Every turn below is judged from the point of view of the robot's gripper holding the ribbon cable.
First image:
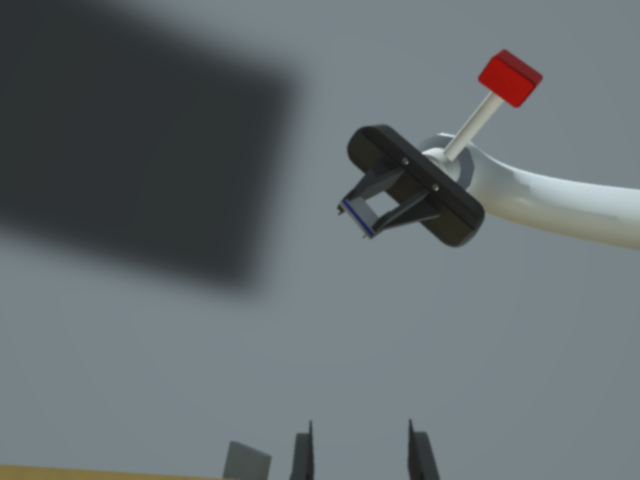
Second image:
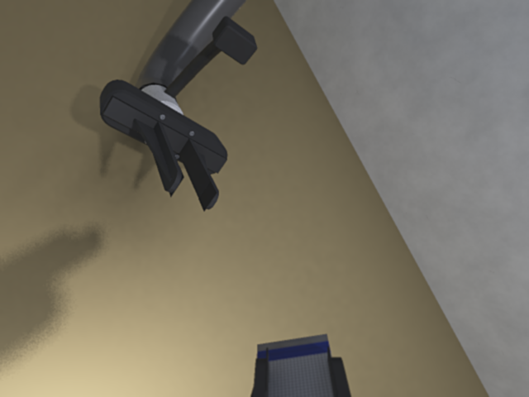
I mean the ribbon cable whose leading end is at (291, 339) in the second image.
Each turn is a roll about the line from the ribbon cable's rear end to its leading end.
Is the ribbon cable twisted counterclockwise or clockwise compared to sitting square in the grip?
counterclockwise
